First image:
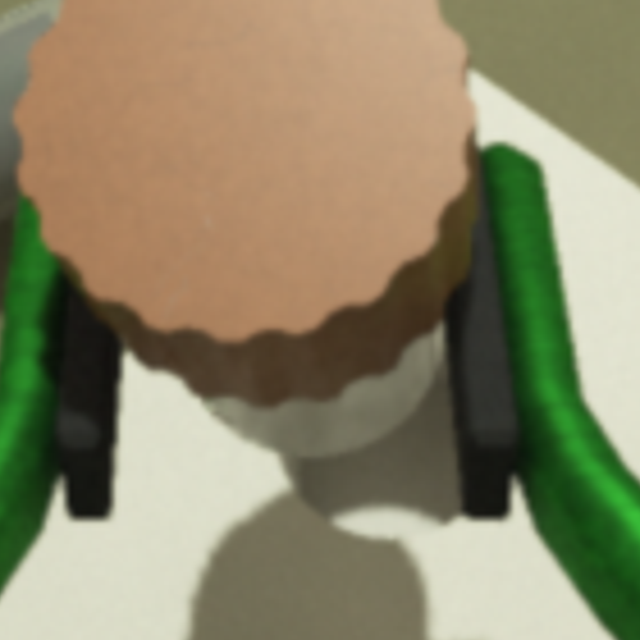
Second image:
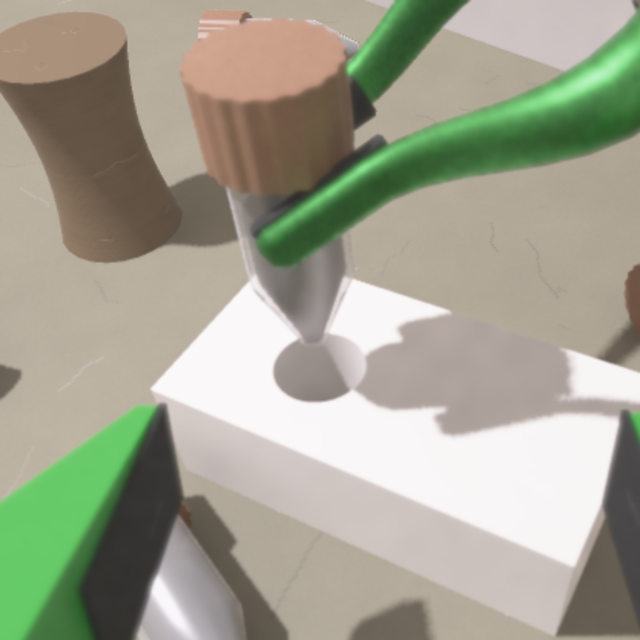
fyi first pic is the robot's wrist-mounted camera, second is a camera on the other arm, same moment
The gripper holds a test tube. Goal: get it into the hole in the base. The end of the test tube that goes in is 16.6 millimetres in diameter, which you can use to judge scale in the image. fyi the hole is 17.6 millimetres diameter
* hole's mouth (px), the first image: (388, 416)
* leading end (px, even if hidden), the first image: (328, 379)
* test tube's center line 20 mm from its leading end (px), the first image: (301, 298)
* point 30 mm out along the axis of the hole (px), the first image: (362, 304)
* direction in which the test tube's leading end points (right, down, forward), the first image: [0.16, 0.40, 0.90]
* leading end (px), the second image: (313, 339)
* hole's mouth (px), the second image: (319, 366)
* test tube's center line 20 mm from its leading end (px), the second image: (297, 247)
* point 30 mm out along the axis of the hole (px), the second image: (296, 238)
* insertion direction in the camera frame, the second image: [0.05, 0.62, 0.78]
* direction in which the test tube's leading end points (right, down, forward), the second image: [0.05, 0.63, 0.78]
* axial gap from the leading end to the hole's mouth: 11.0 mm
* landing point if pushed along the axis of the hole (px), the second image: (321, 380)
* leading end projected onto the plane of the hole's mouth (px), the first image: (340, 414)
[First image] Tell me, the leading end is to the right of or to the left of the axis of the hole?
left
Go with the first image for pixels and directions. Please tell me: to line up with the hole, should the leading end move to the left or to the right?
right
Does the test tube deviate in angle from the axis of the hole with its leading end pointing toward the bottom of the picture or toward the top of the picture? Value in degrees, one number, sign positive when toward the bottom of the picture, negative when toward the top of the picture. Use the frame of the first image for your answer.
0
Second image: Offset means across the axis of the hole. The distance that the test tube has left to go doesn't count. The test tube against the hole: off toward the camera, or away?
toward the camera
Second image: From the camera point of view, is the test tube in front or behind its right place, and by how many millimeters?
In front, 3.6 mm
